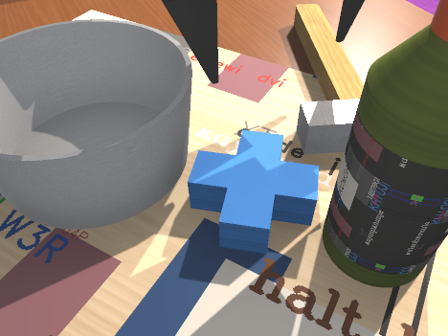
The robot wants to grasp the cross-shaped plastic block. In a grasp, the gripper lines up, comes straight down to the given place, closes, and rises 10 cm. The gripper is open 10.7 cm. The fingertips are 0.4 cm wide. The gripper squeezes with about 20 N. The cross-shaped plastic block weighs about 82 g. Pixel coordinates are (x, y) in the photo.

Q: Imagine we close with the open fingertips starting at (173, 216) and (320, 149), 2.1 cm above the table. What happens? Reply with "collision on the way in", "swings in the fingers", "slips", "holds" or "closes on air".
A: holds
